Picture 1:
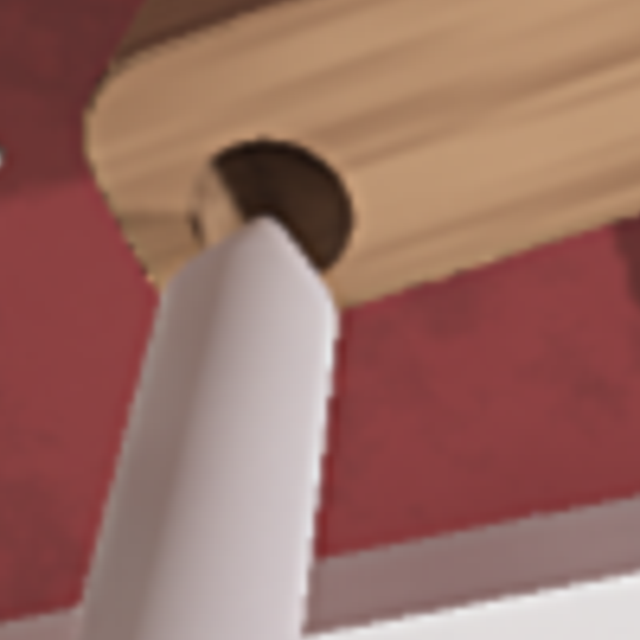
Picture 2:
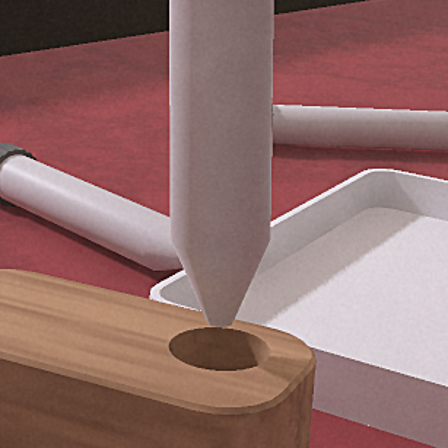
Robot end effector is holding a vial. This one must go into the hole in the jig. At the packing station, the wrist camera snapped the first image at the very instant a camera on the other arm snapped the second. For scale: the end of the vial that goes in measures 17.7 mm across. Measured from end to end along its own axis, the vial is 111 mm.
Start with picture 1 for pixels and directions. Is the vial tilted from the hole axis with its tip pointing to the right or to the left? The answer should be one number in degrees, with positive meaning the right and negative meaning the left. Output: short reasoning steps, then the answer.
Tip at (262, 236)
50 mm back along its center line: (204, 552)
If it were straight, that would be at (151, 548)
The difference has a component of 50.7 px to the right
At about 11.9 px/mm, that's 50.7 / 11.9 = 4.3 mm
Its rear end leans asin(4.3 / 50) = 5° that way, so its tip points to the left
Answer: -5
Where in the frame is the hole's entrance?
(270, 213)
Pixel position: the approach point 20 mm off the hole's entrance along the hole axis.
(234, 316)
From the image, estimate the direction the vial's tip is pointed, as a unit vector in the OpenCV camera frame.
[-0.02, -0.37, 0.93]
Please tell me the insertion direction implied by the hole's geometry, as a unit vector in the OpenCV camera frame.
[0.07, -0.36, 0.93]
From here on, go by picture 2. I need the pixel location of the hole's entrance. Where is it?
(219, 348)
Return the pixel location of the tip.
(220, 323)
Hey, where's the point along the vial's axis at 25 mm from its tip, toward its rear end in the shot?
(220, 188)
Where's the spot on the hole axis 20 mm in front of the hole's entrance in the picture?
(226, 245)
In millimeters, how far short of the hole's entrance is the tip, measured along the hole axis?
5.0 mm
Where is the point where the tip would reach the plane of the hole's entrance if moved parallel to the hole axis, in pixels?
(218, 348)
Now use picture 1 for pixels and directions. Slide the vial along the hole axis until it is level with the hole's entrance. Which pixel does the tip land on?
(271, 211)
